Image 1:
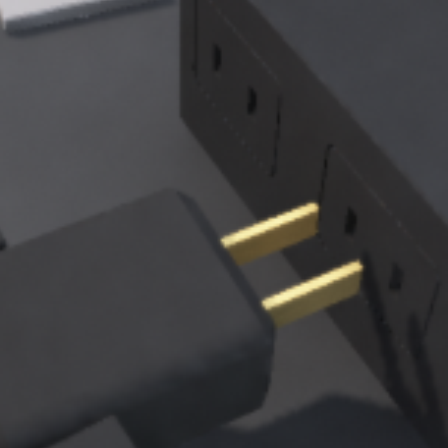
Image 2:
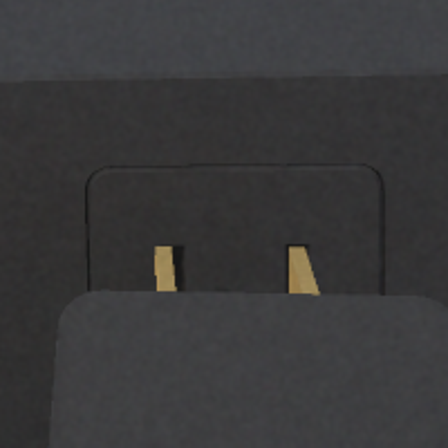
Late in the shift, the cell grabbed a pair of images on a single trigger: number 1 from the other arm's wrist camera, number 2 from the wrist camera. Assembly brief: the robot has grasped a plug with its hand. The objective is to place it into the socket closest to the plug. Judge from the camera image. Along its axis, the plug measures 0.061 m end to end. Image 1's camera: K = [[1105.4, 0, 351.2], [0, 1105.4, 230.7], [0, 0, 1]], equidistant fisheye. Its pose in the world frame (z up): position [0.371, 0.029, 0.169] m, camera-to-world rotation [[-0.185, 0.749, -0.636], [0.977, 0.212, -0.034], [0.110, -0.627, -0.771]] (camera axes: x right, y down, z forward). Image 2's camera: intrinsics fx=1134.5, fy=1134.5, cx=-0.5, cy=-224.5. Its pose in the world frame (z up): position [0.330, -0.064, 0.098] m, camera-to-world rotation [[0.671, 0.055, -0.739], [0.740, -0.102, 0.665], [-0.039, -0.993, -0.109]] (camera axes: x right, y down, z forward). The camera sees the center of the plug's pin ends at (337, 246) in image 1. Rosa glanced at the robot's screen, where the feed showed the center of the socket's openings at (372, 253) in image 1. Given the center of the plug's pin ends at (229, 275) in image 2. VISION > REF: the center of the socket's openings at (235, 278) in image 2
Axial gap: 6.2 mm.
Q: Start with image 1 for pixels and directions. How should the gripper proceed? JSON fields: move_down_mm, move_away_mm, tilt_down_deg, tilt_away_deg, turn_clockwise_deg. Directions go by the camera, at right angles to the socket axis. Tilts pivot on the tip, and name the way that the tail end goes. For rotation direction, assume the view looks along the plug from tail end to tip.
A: {"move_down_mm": 3.2, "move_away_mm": 2.6, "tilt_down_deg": 2, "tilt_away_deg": -1, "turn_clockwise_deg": 0}
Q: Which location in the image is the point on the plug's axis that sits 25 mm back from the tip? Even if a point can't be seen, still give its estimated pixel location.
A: (191, 307)
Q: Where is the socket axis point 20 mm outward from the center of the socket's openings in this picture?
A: (264, 303)
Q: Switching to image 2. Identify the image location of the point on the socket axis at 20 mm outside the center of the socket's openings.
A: (270, 406)
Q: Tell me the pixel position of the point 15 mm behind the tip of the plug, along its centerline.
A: (248, 373)
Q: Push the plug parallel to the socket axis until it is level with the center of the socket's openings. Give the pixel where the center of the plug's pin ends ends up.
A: (221, 242)
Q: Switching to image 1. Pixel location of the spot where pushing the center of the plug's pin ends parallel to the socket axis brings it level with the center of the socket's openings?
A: (370, 231)
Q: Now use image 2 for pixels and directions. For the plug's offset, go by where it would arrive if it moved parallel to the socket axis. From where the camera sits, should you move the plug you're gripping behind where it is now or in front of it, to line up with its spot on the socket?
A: Behind
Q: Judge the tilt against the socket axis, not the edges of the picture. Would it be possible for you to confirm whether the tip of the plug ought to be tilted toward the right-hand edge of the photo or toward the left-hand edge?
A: It ought to be tilted toward the left-hand edge.
